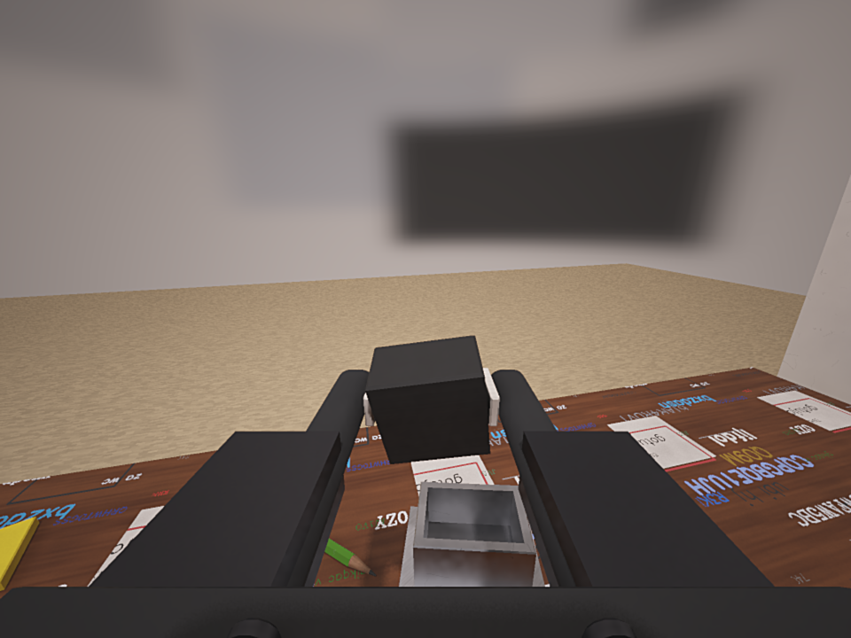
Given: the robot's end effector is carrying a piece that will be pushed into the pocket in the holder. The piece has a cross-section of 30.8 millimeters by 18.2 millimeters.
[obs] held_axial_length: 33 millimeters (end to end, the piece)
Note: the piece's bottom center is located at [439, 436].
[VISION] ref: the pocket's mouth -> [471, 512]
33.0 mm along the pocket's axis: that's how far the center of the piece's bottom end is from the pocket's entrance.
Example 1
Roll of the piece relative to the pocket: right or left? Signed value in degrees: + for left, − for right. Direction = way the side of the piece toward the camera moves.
-4
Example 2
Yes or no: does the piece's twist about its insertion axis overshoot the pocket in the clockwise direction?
No
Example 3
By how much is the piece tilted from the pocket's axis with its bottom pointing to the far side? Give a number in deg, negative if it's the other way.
14
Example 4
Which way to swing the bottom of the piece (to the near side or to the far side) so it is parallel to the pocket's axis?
Near side
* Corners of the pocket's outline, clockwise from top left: [427, 487], [513, 491], [524, 543], [423, 537]
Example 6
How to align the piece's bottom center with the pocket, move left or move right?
Right
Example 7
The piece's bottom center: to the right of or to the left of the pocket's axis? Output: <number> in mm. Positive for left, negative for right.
12
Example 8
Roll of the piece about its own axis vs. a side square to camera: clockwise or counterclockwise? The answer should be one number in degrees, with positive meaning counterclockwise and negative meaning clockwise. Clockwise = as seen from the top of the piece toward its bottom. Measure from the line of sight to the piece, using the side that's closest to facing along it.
-7
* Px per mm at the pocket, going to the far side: 2.5
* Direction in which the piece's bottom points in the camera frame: [0.14, 0.84, 0.52]
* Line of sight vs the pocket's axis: 40°
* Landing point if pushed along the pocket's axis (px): [439, 511]
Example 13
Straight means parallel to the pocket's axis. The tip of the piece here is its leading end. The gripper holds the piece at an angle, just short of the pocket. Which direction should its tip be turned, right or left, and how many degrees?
Left, 6 degrees
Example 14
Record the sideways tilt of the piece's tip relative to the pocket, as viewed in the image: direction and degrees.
Right, 6°
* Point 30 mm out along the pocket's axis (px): [474, 444]
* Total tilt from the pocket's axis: 15°
